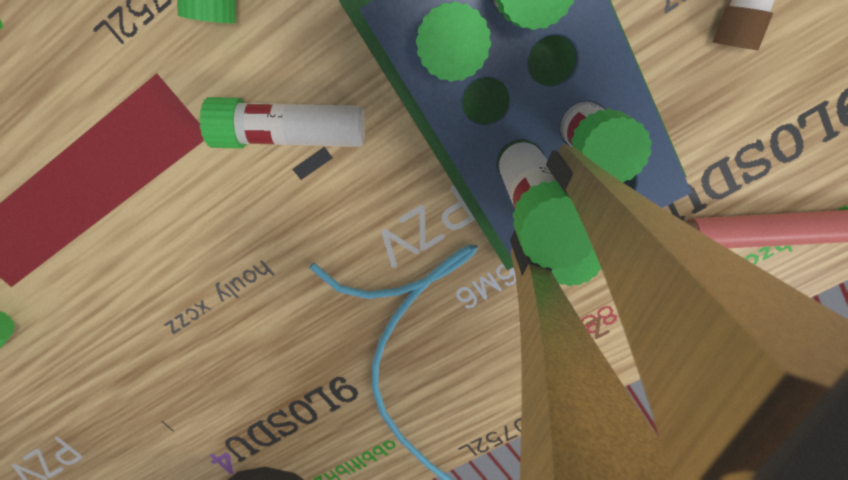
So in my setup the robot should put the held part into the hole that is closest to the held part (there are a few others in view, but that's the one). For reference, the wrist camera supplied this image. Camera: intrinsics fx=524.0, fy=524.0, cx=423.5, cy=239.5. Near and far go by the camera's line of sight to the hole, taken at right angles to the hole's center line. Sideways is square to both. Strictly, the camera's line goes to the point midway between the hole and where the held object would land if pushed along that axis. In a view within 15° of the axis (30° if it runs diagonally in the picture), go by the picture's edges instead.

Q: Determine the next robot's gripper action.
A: It's lined up and straight, so slide it straight in.

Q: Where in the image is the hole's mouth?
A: (520, 162)

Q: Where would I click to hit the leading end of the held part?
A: (521, 163)

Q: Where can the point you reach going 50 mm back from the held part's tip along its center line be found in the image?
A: (550, 217)

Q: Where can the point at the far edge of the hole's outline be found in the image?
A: (530, 181)

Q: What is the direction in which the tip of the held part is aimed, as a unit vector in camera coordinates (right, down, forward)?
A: [0.01, -0.42, 0.91]

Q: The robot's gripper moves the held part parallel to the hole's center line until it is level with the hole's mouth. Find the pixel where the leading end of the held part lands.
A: (520, 162)

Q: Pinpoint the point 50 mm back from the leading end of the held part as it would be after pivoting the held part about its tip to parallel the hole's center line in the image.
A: (551, 216)

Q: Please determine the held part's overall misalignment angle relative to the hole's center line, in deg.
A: 0°
